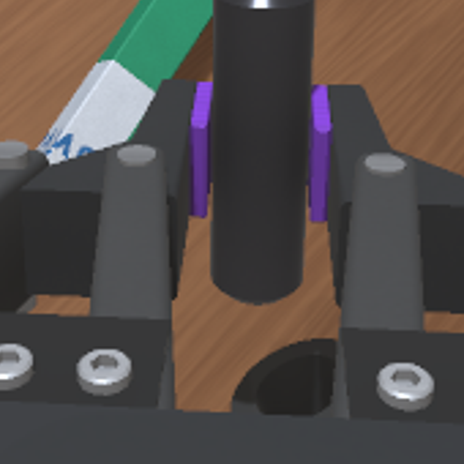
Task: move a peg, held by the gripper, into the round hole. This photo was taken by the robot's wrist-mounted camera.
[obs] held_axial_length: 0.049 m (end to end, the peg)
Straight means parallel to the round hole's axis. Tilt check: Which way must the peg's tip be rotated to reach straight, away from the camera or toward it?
The tip must be rotated 4.7° toward the camera.
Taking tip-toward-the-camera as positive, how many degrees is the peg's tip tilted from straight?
-4.7 degrees
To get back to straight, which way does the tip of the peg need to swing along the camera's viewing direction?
Toward the camera
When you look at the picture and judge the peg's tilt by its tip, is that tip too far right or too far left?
The tip is too far left.
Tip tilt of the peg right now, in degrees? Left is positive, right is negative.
+20.7°
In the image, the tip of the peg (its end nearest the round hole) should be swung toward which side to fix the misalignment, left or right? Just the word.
right
